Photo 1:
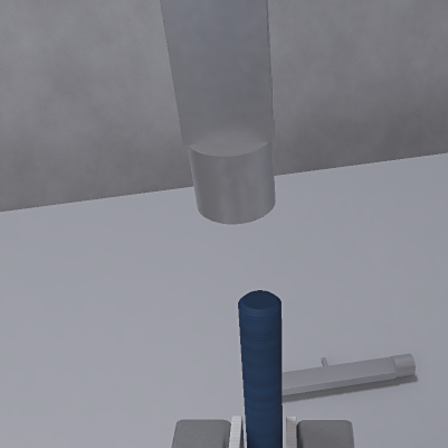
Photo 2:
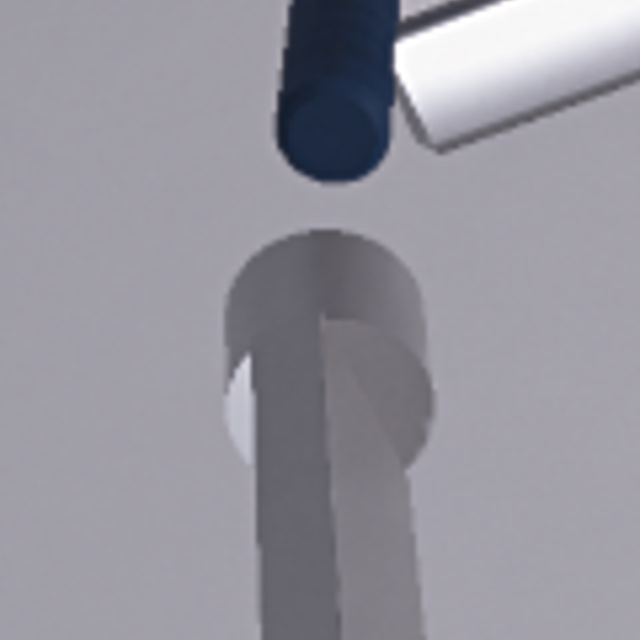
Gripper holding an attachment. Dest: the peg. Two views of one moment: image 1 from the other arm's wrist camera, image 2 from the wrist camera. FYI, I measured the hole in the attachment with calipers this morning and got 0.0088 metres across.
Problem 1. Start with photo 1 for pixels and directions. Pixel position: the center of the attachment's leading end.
(236, 204)
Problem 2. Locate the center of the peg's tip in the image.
(259, 299)
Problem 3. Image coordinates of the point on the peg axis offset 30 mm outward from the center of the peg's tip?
(253, 133)
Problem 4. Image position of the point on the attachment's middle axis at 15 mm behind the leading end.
(226, 112)
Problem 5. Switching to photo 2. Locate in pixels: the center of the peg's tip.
(332, 137)
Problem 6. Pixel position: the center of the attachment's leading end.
(324, 316)
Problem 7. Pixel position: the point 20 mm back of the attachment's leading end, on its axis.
(336, 487)
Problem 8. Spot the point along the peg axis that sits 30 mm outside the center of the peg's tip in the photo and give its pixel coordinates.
(310, 365)
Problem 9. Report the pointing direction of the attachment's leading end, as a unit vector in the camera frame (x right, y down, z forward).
[-0.09, -0.67, 0.74]
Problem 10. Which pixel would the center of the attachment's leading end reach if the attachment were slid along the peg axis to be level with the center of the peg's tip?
(336, 184)
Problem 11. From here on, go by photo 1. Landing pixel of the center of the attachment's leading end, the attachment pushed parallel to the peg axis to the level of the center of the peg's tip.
(241, 295)
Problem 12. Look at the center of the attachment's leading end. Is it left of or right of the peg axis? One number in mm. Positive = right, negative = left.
-3.3
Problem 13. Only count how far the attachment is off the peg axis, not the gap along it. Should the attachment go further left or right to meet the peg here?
right
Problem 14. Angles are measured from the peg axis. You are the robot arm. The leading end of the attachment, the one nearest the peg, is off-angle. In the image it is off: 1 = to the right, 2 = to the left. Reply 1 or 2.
1
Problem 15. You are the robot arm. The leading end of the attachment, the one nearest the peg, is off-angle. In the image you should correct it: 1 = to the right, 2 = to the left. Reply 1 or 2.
2
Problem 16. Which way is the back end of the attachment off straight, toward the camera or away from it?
Toward the camera, by 4°.
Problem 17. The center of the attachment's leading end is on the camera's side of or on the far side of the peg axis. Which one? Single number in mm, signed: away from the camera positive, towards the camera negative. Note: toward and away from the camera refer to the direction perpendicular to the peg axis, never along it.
1.5
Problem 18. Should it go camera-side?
Yes.
